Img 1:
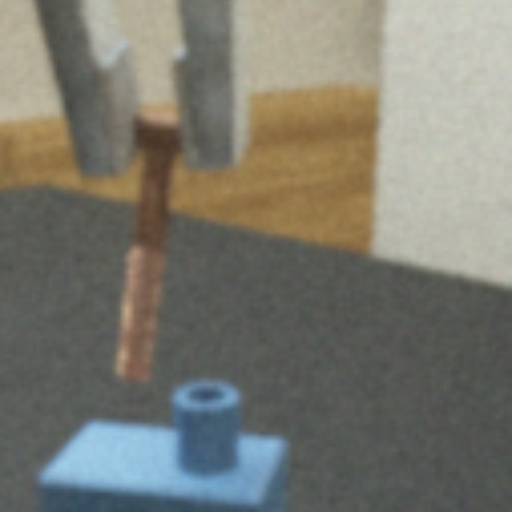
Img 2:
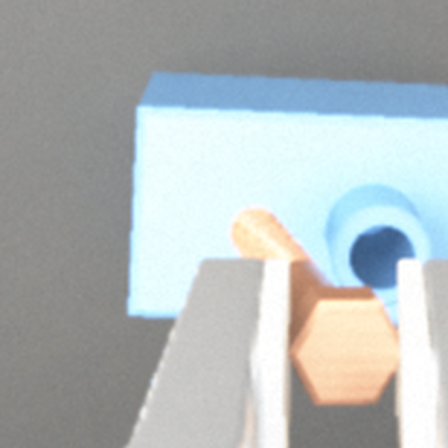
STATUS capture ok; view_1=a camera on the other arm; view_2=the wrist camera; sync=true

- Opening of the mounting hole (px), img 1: [206, 394]
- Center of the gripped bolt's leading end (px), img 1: [133, 375]
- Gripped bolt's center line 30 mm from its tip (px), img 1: [156, 181]
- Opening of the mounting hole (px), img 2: [382, 257]
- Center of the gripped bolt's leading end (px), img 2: [254, 230]
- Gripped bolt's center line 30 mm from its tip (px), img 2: [323, 319]
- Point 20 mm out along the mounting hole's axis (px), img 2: [401, 313]
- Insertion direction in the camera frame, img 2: [-0.04, -0.08, 1.00]
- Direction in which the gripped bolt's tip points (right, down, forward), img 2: [-0.21, -0.09, 0.97]
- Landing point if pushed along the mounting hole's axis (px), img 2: [254, 227]
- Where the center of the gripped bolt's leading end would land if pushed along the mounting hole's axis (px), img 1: [133, 383]
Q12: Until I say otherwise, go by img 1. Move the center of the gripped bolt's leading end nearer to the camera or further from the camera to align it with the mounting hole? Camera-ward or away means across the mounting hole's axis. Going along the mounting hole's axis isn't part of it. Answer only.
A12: Nearer
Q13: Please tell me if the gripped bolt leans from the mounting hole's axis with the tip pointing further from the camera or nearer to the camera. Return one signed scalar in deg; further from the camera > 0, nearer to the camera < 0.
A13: +3.4
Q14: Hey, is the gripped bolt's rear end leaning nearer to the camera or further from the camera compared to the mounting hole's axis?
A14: Nearer
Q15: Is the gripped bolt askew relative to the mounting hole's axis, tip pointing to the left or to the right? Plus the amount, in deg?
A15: Left, 9.4°
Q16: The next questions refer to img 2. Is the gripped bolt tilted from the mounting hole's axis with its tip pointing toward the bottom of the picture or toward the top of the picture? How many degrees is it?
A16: Up, 0.9°
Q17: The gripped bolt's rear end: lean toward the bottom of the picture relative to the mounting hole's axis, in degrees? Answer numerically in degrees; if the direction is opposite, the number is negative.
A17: +0.9
